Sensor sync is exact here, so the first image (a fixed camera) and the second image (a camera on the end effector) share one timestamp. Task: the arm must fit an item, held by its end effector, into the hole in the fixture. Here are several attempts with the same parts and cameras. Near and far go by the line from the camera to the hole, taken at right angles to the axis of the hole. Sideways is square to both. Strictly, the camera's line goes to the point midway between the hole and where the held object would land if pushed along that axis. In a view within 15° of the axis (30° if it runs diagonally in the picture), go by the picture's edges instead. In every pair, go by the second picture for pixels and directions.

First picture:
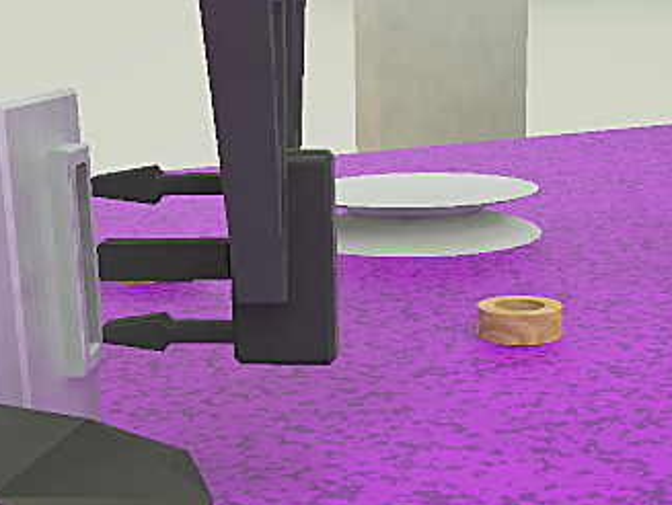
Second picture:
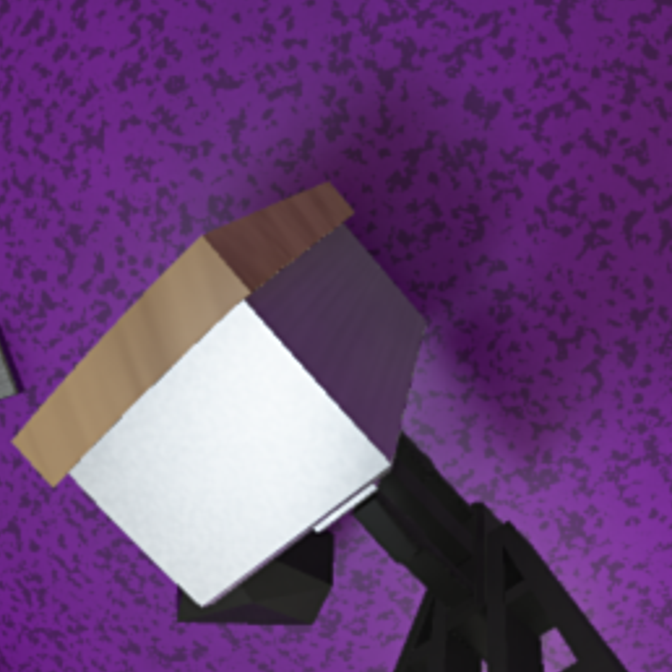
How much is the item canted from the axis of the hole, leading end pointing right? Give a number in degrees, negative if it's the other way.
0
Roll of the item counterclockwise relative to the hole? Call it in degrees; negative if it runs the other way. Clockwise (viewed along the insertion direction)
0
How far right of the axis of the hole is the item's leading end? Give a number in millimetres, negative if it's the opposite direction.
0.0
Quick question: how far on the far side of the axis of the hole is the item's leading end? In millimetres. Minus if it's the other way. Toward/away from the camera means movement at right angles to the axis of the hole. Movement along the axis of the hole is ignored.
0.0

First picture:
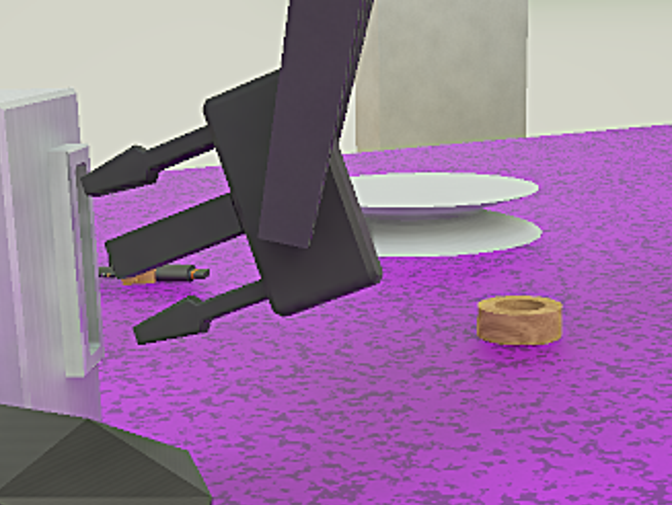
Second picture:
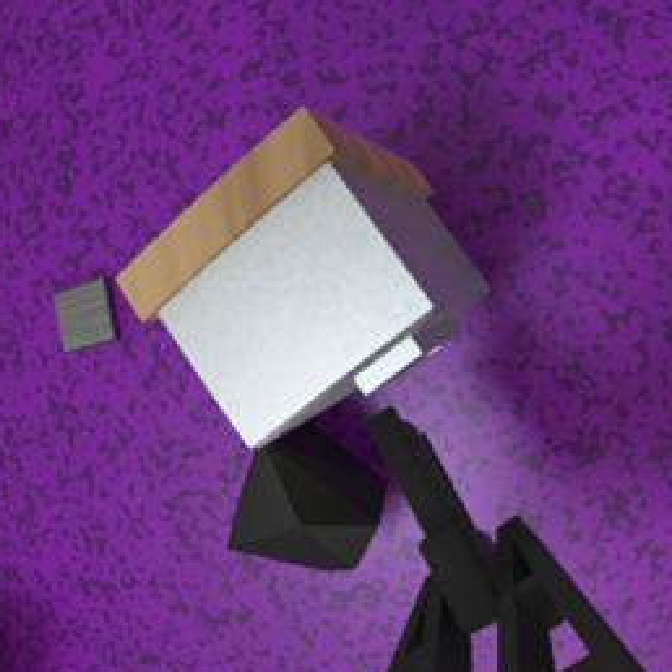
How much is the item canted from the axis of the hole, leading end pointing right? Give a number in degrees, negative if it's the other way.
8
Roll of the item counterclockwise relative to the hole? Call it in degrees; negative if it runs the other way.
-12
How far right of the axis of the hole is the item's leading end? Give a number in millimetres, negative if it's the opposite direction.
-10.6

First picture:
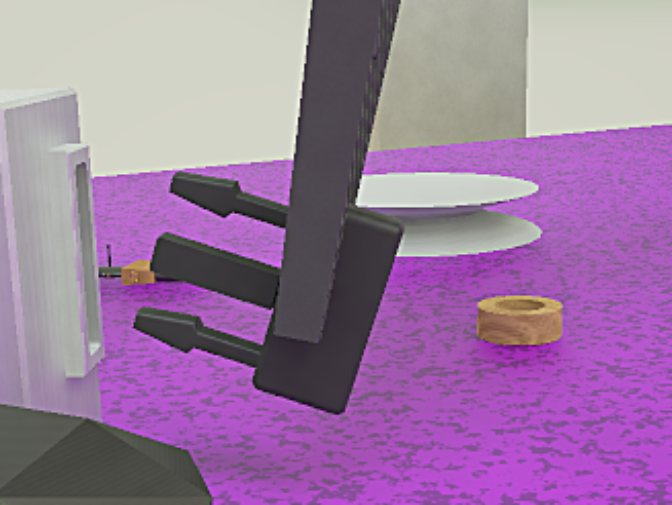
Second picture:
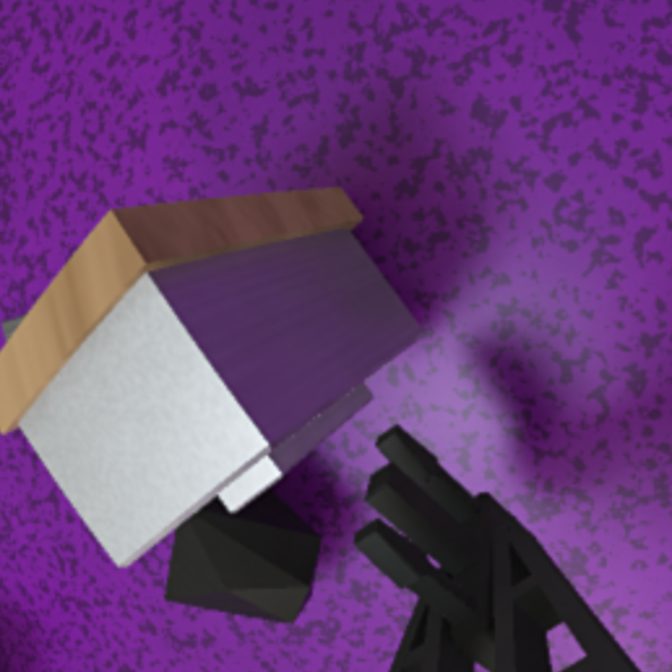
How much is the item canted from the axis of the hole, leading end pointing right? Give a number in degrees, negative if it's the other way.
-10
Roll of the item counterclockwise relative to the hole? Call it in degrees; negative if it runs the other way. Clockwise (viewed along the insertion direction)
0
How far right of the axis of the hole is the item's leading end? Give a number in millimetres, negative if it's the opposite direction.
5.5
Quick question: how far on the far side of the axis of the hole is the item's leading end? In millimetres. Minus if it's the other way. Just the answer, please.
-3.7

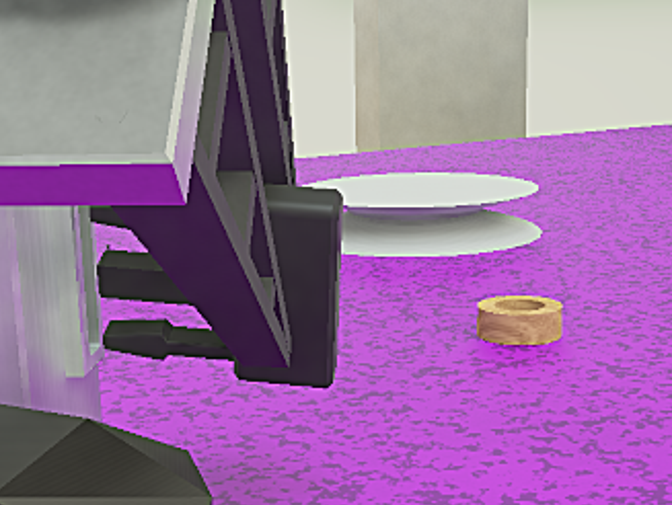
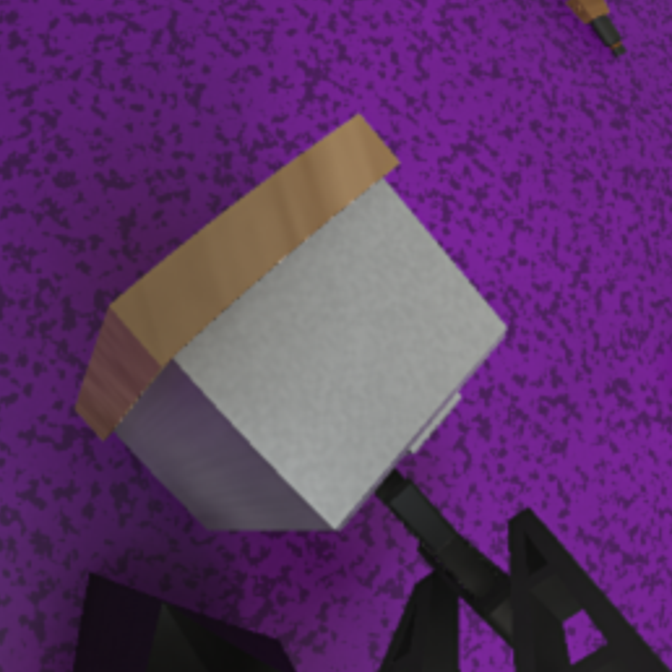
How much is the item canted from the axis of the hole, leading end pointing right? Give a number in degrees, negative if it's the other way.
2
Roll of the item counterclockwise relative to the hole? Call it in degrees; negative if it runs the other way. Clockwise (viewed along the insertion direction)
20
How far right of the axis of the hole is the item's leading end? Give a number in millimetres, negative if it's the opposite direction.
-3.9

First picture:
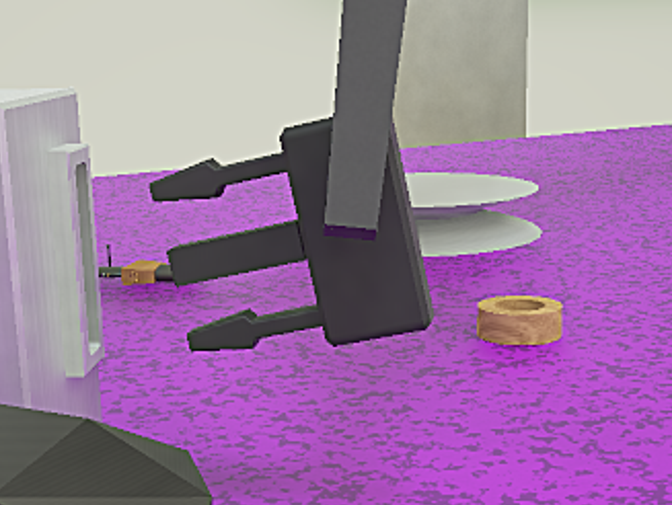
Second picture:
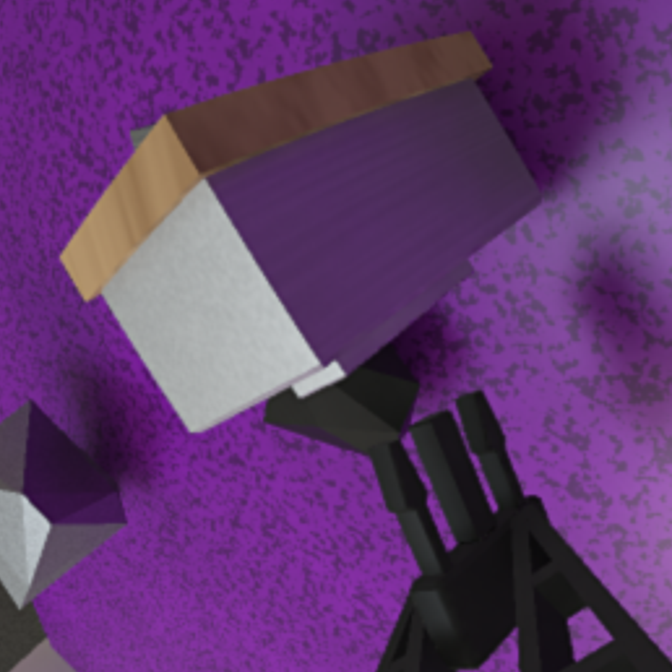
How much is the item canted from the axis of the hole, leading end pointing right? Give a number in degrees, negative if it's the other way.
11
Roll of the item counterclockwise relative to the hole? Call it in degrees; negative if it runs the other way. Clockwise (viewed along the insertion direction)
-3
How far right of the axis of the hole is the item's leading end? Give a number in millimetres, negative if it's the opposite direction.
-2.9
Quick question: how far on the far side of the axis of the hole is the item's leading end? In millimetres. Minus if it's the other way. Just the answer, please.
3.4
